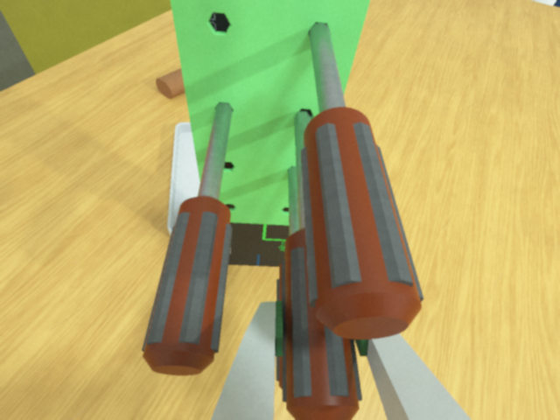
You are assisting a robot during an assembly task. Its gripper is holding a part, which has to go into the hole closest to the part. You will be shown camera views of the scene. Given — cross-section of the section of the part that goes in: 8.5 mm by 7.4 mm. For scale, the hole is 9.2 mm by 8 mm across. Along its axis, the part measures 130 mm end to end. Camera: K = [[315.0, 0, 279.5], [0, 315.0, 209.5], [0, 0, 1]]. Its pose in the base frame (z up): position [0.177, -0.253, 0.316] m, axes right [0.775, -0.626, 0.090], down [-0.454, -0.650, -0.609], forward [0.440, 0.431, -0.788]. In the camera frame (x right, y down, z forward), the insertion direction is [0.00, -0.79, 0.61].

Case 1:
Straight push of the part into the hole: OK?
Not yet. Turn the part 5° clockwise, as seen from its back end. Shift the part 1.3 mm right. Then guide it straight in.
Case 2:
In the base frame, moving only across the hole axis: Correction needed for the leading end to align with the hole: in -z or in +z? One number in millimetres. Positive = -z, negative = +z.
0.2
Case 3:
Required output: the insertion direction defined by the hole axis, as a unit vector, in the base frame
[0.63, 0.78, 0.00]
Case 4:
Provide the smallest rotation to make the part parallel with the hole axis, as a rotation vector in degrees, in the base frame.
[0, 0, 0]
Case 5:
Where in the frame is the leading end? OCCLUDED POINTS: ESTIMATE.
(302, 117)
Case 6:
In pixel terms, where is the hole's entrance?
(304, 115)
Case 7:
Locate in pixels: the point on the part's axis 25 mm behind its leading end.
(304, 150)
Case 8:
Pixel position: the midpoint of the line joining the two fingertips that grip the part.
(314, 309)
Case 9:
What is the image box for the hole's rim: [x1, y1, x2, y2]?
[296, 108, 313, 122]
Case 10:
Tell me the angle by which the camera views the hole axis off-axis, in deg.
36
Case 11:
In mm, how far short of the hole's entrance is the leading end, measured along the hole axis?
1.5 mm
